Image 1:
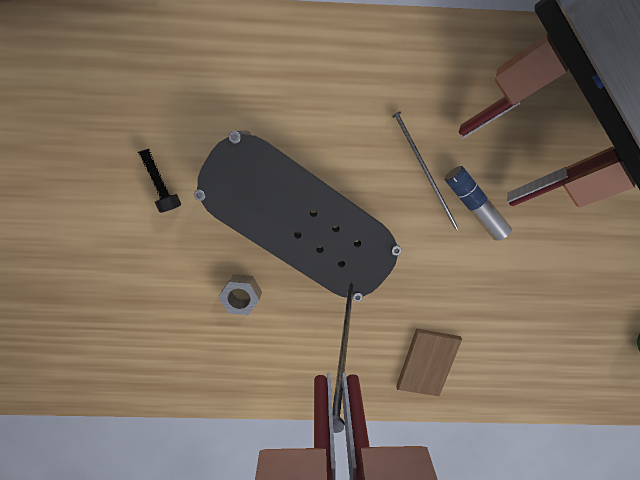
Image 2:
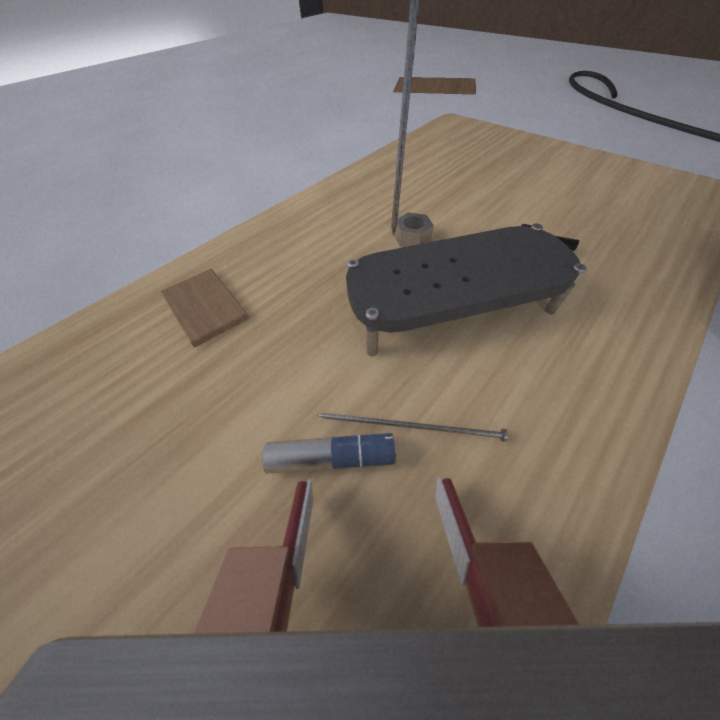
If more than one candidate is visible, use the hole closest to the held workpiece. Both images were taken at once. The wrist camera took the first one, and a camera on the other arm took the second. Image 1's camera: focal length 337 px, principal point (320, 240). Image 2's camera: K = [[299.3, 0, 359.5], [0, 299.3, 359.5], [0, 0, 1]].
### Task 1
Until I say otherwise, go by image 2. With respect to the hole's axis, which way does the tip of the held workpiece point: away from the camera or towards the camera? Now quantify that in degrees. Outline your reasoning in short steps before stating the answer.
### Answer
If it were straight, the held workpiece would be seen about 57° from end-on
It's seen about 67° from end-on
Its back end leans 67 - 57 = 10° away from the camera, so its tip points towards the camera
Final answer: towards, 10°

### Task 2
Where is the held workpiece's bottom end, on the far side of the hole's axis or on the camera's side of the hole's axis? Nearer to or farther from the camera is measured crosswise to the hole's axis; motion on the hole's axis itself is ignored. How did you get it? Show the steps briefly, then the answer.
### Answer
Image 2: tip at (393, 235), hole at (397, 271)
Image 1: tip at (351, 282), hole at (341, 264)
Let g be the gap along the axis, d the offset away from image 2's camera, and s the offset to the right in image 2
s ≈ -2.6 mm
In image 2 it looks 12.6 mm out along the axis: 0.77 g + 0.63 d + 0.01 s = 12.6
In image 1 it looks 2.8 mm across the axis (right is positive): -0.93 d - 0.38 s = 2.8
Solving: g = 18.0 mm, d = -1.9 mm
Final answer: camera's side

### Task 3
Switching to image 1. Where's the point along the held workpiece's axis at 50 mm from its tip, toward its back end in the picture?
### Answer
(341, 367)

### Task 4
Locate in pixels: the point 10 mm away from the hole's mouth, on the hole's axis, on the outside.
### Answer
(343, 272)

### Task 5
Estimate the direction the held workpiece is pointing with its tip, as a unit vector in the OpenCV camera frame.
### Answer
[0.14, -0.39, 0.91]

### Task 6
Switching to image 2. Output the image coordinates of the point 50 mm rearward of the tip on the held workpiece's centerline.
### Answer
(411, 37)

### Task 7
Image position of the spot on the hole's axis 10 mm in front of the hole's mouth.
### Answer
(398, 251)

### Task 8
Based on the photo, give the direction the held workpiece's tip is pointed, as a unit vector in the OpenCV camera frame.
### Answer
[-0.01, 0.69, 0.72]

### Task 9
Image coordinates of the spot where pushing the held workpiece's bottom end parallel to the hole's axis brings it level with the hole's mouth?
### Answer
(390, 274)

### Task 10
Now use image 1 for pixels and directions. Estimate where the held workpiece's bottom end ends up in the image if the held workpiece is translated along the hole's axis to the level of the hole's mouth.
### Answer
(347, 266)
